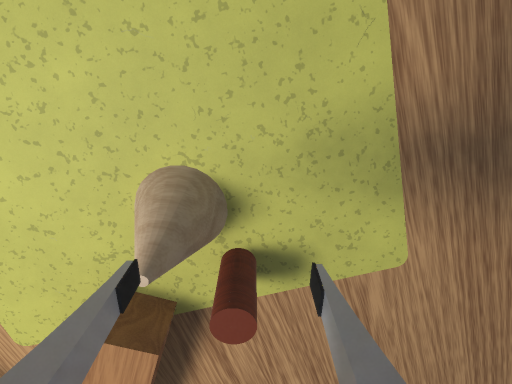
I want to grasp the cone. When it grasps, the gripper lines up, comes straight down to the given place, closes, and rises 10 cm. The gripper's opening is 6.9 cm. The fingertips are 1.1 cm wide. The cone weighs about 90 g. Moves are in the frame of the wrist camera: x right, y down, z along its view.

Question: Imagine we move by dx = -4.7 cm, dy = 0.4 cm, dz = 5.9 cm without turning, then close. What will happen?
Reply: It's held firmly, and lifts cleanly.

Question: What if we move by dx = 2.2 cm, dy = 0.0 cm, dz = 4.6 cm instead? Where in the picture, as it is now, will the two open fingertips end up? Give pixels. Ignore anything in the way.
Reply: (211, 248) and (333, 250)

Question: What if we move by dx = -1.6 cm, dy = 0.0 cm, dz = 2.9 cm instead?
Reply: (130, 254) and (267, 257)

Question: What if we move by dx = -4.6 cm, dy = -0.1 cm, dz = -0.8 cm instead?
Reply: (7, 273) and (192, 276)

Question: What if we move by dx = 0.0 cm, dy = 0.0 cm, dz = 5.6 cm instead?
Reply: (177, 244) and (292, 247)

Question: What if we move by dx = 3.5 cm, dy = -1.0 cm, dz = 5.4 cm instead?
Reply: (235, 229) and (352, 231)

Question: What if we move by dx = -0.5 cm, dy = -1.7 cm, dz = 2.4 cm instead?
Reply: (148, 221) and (290, 224)

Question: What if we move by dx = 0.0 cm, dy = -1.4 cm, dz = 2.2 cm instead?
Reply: (157, 227) and (301, 230)

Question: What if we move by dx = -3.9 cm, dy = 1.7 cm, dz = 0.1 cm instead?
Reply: (44, 312) and (215, 314)
